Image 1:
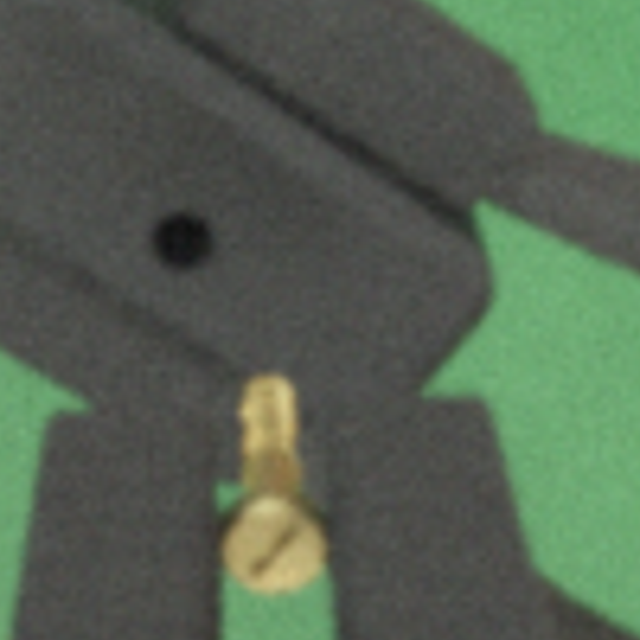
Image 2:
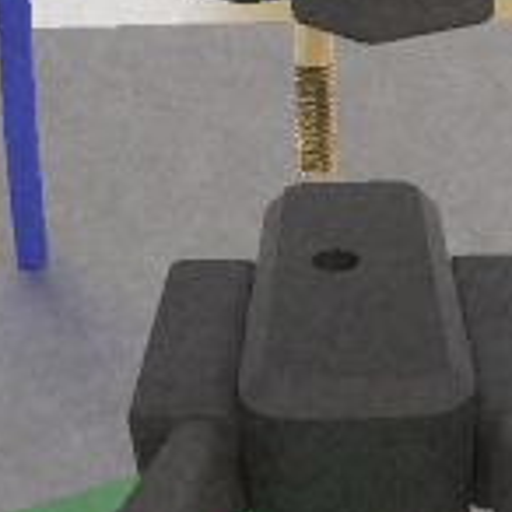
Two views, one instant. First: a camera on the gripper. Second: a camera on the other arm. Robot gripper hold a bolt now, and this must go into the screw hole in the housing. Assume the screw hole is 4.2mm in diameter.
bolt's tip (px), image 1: (267, 397)
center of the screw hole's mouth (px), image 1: (182, 242)
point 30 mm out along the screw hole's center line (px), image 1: (170, 492)
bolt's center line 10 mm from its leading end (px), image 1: (270, 485)
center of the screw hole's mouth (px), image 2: (335, 260)
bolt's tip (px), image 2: (317, 170)
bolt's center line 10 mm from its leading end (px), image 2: (313, 42)
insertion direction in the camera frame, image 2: [-0.03, 0.94, 0.33]
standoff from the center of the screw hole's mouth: 11 mm
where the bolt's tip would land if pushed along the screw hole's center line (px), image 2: (322, 301)
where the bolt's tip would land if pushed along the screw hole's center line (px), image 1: (263, 311)
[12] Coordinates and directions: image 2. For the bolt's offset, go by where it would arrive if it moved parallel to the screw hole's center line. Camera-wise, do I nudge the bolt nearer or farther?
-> farther
